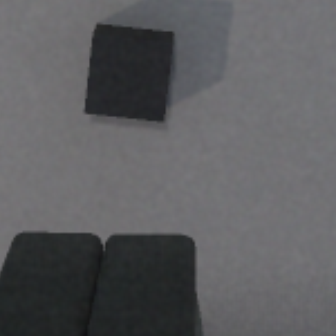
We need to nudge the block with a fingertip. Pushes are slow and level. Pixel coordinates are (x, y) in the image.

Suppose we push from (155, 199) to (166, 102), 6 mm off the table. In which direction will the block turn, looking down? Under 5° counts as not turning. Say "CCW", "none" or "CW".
CCW
